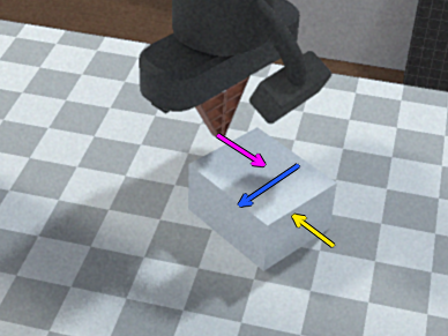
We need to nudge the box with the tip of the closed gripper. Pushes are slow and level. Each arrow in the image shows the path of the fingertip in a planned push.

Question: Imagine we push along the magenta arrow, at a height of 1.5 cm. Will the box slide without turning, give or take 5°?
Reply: No.
